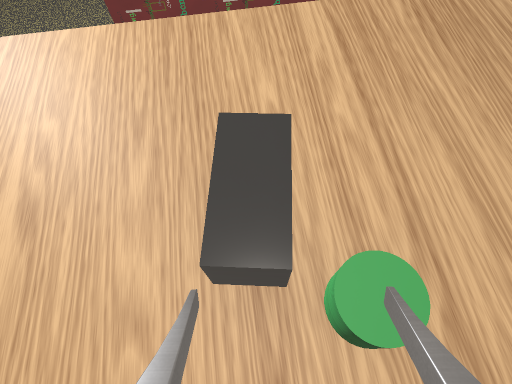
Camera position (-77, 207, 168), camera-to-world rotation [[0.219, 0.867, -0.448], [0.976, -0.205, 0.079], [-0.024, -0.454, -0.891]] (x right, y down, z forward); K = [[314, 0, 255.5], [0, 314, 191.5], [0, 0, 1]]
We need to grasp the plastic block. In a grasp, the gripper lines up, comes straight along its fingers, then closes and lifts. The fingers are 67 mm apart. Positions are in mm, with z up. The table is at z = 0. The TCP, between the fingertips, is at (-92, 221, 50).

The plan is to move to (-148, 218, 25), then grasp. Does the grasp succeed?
Yes

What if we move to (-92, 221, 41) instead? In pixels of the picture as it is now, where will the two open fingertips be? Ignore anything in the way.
(202, 302) and (377, 300)

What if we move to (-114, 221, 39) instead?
(196, 250) and (355, 247)

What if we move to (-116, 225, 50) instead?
(199, 233) and (369, 230)

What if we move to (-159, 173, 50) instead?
(70, 170) and (221, 167)

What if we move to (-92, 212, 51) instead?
(173, 303) and (362, 300)

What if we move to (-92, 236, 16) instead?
(243, 301) and (389, 299)

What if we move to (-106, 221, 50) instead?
(193, 260) and (370, 257)
